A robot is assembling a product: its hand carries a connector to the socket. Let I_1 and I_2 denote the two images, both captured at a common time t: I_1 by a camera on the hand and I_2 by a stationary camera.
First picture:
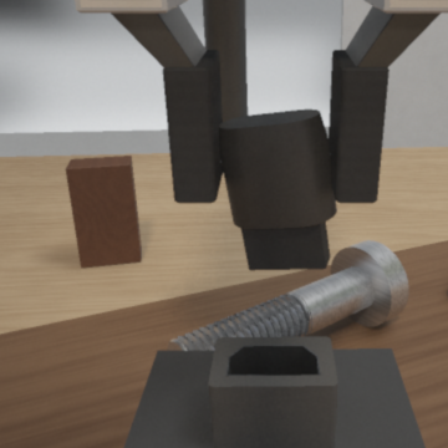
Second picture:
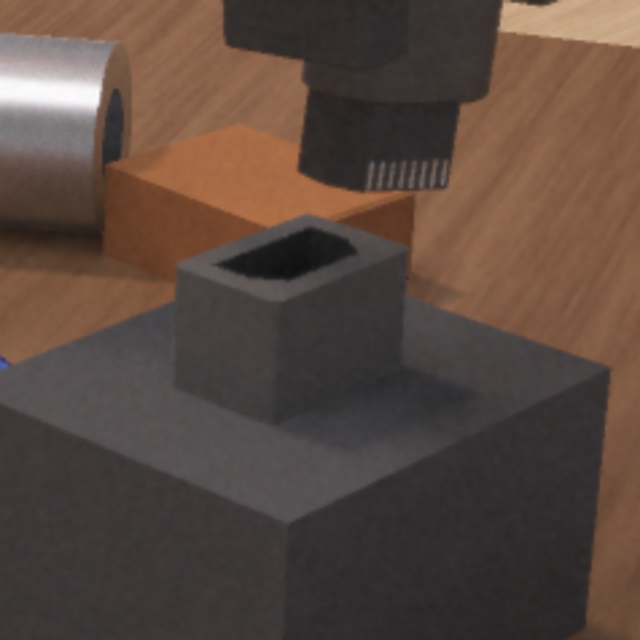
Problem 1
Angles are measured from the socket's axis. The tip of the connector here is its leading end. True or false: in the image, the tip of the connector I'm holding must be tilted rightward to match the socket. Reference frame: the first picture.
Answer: False

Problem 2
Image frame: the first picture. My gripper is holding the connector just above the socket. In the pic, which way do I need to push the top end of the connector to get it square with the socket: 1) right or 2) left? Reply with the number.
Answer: 1

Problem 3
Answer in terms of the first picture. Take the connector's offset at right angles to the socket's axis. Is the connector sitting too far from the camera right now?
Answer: Yes

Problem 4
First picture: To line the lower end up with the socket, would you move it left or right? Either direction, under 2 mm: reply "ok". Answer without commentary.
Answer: Left

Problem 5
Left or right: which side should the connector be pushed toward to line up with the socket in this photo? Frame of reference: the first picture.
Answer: left

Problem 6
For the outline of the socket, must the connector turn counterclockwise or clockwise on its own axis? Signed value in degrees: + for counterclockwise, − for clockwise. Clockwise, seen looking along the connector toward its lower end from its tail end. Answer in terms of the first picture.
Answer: 15

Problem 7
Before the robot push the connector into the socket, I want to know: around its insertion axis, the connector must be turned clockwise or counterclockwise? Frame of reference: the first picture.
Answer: Counterclockwise

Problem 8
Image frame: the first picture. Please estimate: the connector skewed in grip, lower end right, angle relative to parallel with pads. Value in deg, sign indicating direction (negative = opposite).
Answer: 9
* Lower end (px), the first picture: (291, 260)
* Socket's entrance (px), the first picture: (273, 359)
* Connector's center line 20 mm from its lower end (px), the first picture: (279, 187)
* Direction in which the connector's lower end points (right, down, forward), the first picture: [0.15, 0.92, 0.36]
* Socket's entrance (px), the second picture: (292, 256)
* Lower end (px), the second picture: (381, 180)
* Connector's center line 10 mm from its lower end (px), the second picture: (392, 105)
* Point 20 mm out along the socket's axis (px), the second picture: (299, 117)
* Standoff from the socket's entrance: 17 mm
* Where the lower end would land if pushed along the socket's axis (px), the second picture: (374, 302)
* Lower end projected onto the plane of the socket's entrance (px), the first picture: (291, 318)
